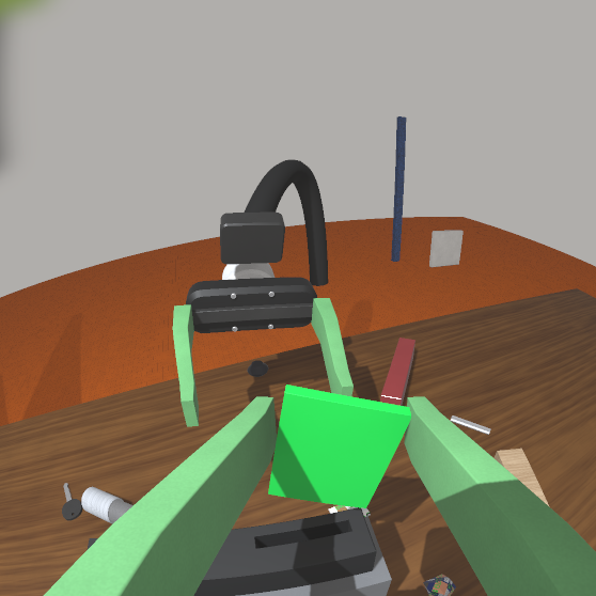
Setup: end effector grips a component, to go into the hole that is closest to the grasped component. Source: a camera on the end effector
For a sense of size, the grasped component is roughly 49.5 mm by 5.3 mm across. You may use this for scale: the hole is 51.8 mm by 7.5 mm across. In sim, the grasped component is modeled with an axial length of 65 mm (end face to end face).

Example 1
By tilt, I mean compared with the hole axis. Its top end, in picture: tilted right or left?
right

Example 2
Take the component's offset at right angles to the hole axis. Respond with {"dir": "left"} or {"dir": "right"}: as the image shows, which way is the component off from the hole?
{"dir": "right"}

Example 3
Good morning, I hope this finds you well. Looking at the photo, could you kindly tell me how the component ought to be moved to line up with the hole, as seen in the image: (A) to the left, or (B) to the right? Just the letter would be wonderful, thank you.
A

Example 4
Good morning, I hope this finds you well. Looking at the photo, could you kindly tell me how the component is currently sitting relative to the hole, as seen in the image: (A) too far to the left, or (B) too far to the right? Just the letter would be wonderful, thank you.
B

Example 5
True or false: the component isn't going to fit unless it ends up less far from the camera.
True

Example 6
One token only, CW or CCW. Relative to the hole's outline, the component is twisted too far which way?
CW
